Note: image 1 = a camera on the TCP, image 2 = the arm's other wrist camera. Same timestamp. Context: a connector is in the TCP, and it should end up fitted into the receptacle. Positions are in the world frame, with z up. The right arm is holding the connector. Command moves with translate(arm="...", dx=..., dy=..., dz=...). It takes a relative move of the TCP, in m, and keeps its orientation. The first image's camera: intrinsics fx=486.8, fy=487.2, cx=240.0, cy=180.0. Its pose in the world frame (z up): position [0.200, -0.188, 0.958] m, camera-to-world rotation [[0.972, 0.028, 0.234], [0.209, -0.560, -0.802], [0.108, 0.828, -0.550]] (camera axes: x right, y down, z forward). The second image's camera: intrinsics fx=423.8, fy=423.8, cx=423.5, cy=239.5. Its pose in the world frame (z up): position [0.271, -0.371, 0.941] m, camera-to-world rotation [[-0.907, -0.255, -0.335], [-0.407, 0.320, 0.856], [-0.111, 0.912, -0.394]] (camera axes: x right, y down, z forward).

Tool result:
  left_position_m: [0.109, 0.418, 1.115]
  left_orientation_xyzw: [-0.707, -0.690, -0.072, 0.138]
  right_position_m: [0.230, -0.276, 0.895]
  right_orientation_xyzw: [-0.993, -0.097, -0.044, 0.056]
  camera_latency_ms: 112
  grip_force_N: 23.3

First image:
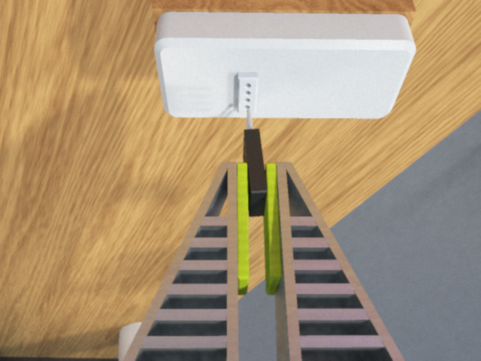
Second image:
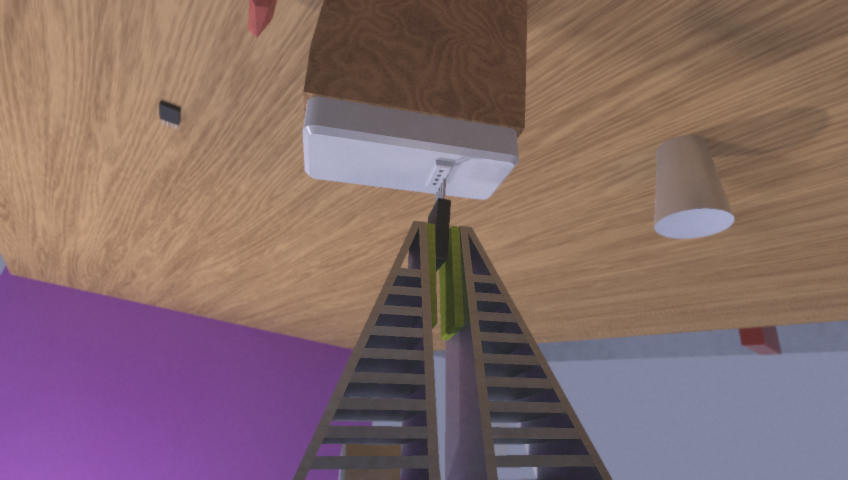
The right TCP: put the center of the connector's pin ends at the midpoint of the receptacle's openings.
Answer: translate(arm="right", dx=0.000, dy=0.003, dz=-0.005)
